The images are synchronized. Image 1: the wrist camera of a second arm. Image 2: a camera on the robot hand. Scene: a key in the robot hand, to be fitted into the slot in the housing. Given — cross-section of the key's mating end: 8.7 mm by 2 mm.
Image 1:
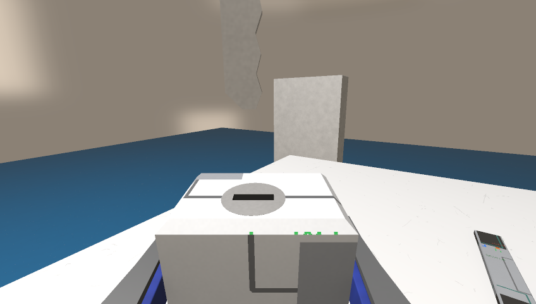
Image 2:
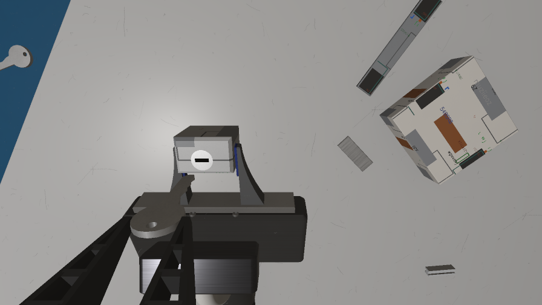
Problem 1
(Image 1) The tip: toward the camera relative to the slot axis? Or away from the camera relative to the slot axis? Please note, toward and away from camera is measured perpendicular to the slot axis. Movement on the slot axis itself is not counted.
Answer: Toward

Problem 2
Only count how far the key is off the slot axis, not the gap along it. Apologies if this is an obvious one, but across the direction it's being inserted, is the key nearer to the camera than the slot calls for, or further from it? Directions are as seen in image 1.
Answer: nearer

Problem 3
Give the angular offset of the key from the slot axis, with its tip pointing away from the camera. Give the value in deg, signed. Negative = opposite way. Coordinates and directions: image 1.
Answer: 0

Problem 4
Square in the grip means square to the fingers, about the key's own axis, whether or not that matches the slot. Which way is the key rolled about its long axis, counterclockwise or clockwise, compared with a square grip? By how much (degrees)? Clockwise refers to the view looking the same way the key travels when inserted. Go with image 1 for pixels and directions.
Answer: 0°

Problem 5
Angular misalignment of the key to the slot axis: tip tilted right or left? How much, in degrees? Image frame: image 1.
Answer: 0°
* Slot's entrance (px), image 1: [253, 197]
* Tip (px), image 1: [249, 108]
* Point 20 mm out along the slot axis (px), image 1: [251, 109]
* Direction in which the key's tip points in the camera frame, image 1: [0.00, 0.95, 0.31]
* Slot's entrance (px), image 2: [201, 160]
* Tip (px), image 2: [192, 176]
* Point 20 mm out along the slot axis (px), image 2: [192, 172]
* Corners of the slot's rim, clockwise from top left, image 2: [194, 158], [208, 158], [209, 162], [195, 162]
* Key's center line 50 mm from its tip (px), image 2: [151, 229]
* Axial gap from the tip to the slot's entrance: 20 mm
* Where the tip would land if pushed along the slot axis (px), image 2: [201, 163]
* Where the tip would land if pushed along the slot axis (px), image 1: [251, 201]
